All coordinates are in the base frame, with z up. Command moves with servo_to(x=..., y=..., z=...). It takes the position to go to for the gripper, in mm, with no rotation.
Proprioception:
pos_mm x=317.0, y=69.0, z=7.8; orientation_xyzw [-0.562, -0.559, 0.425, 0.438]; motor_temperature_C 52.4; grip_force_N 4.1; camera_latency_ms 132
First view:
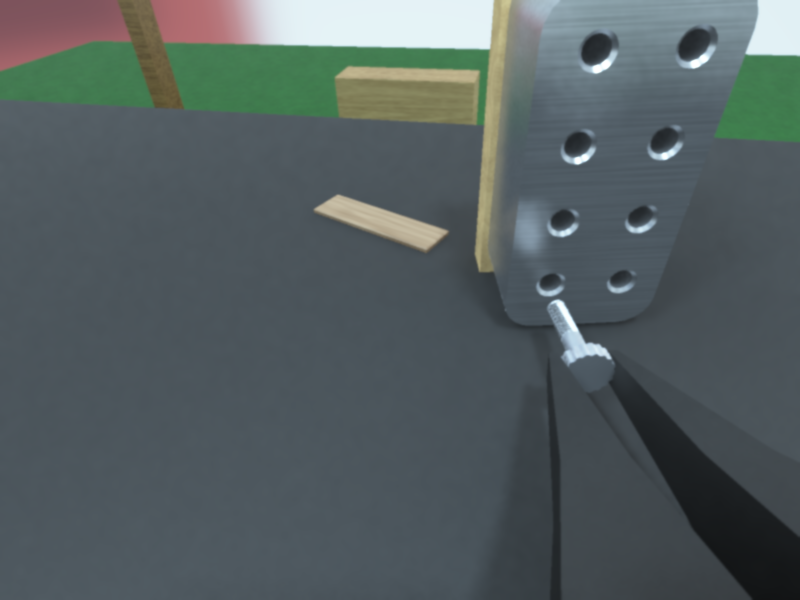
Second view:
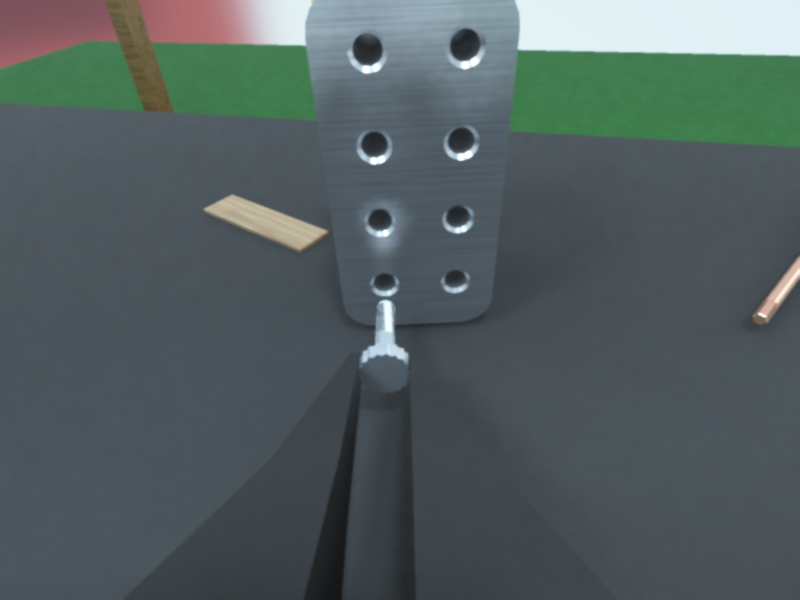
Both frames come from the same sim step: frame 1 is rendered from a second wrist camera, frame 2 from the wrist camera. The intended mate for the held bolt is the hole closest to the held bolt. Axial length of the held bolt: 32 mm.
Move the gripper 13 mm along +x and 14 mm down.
servo_to(x=330.0, y=69.0, z=-6.2)
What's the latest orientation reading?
[-0.562, -0.559, 0.425, 0.438]
